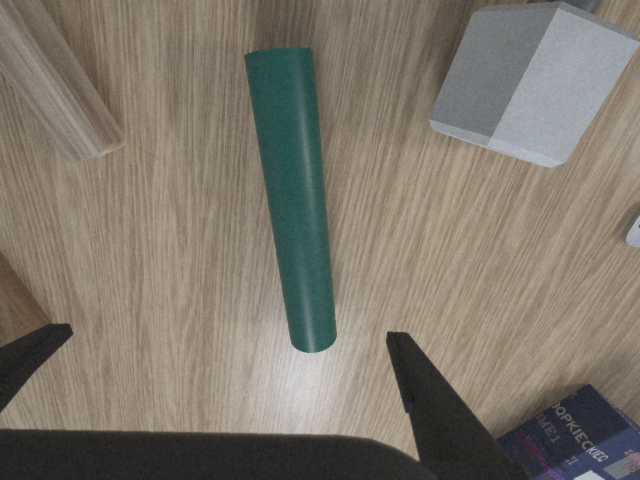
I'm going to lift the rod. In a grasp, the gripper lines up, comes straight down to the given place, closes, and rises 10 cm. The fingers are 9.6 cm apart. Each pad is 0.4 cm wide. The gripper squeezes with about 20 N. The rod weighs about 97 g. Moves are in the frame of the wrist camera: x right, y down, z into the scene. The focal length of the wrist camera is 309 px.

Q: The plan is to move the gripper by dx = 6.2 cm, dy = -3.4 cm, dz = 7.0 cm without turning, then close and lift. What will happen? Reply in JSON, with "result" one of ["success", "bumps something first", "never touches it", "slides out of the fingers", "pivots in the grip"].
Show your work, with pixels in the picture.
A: Open fingertips: (294, 226) and (473, 231)
Their height above the table: 1.6 cm
Way in: a finger hits the rod at (291, 232).
Answer: {"result": "bumps something first"}

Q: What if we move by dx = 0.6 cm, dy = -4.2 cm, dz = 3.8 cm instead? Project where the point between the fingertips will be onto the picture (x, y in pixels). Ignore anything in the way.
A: (268, 209)

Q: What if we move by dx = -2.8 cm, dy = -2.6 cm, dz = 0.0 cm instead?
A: (138, 248)
